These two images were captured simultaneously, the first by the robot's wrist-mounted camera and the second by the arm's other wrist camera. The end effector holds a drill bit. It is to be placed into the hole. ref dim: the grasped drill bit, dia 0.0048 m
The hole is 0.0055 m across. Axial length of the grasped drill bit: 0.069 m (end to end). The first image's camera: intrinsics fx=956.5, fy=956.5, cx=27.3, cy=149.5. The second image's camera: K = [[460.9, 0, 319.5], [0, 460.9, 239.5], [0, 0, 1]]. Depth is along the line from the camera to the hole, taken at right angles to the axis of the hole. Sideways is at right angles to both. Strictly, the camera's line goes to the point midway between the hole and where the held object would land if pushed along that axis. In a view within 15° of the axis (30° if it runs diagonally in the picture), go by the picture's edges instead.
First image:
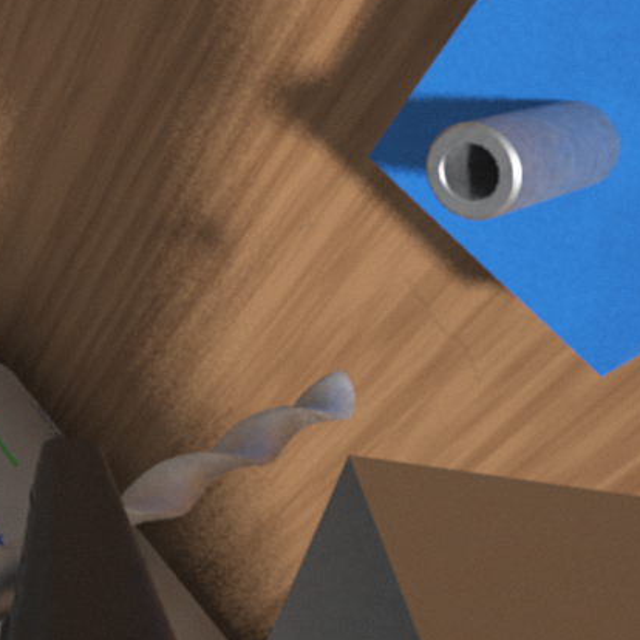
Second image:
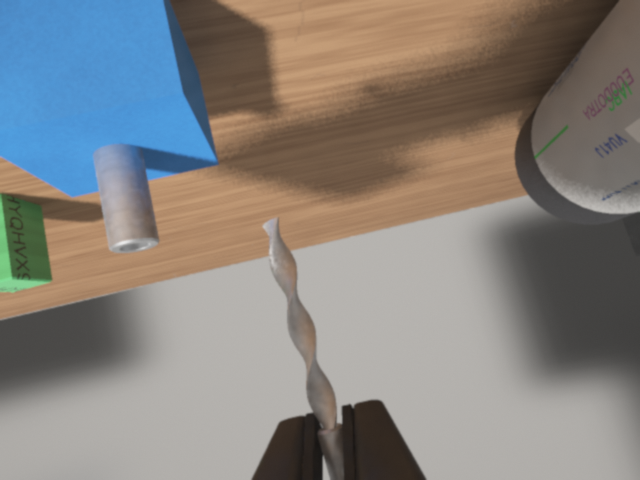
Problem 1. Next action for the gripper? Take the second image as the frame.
Tilt the drill bit's tail end 2° left and 3° farther from the camera, pivoting on its leading end. Shift the drill bit 26 mm left and 9 mm farther from the camera. Then slide it straight in.
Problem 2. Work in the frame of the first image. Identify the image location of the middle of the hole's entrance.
(469, 172)
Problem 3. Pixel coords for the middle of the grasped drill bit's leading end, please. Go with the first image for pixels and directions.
(345, 392)
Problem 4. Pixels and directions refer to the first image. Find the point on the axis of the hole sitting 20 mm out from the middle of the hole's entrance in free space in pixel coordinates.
(334, 208)
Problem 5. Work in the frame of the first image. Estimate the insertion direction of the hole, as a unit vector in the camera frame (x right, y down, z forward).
[0.81, -0.14, 0.57]
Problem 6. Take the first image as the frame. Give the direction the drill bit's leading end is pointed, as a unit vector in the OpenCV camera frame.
[0.80, -0.20, 0.57]
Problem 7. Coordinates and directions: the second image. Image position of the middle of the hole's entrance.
(135, 247)
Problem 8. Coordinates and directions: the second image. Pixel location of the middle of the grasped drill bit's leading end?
(270, 222)
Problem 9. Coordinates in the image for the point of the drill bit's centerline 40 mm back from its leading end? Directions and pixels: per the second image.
(333, 439)
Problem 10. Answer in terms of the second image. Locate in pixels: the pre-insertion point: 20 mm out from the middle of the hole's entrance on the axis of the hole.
(154, 349)
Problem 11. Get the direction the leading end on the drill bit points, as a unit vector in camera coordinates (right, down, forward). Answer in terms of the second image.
[-0.29, -0.93, 0.21]
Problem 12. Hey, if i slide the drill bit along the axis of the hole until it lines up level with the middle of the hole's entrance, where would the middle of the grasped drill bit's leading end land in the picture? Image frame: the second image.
(267, 209)
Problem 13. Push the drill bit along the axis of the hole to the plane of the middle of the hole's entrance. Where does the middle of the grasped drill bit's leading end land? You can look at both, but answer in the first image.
(360, 385)
